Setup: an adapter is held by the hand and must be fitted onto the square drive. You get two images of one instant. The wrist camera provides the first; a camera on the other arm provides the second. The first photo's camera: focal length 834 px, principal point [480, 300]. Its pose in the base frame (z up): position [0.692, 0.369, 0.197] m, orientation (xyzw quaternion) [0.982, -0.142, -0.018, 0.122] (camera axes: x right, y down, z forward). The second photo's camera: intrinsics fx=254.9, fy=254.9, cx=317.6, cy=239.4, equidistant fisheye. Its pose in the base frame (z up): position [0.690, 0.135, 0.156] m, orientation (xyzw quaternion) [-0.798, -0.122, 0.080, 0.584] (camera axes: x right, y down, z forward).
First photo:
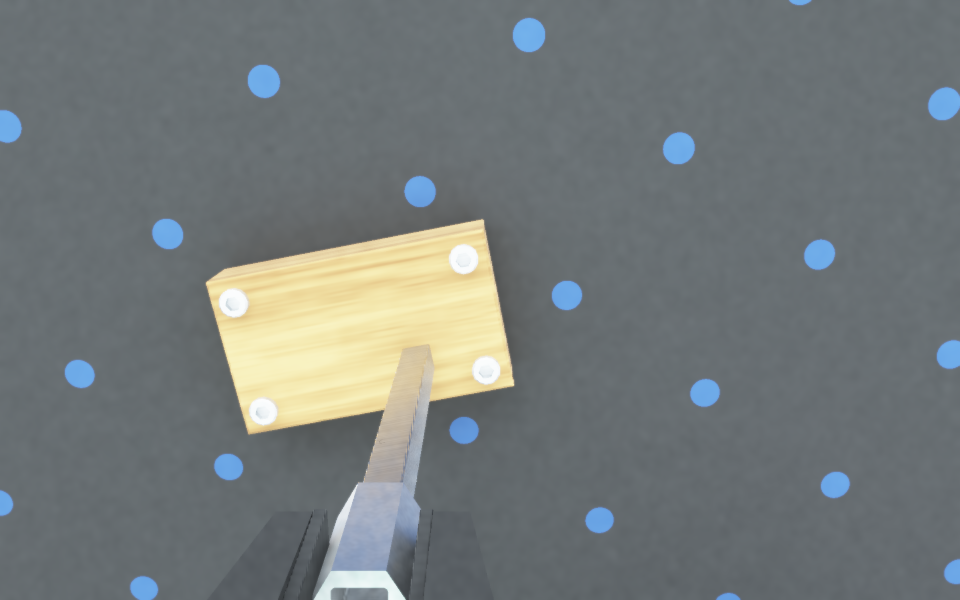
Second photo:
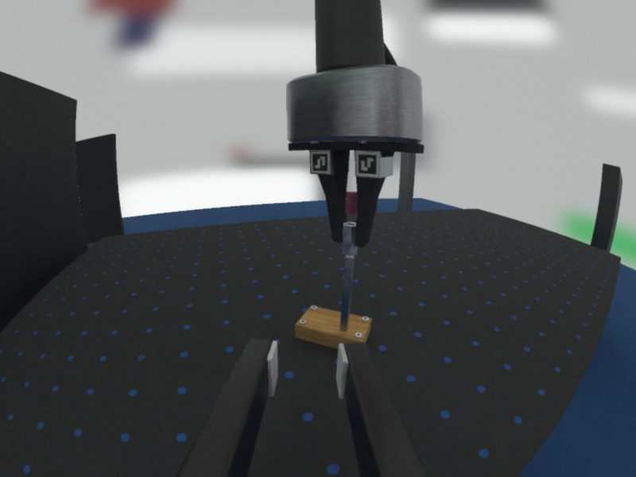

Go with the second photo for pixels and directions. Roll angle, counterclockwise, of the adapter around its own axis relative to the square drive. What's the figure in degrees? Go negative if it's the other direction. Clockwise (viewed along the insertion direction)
-11
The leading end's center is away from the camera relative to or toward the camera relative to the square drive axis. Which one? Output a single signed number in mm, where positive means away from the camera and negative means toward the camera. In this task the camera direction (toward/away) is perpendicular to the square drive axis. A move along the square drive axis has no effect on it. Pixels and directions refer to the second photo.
0.0
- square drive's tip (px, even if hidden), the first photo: [384, 507]
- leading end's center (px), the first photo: [382, 516]
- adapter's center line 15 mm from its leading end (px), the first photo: [368, 575]
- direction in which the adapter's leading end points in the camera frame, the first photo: [0.00, -0.24, 0.97]
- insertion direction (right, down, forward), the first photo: [0.00, -0.24, 0.97]
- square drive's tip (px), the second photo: [349, 256]
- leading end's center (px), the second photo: [349, 253]
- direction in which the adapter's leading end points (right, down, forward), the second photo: [-0.01, 0.95, 0.30]
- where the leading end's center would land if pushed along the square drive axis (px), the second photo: [349, 256]
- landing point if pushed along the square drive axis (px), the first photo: [384, 507]
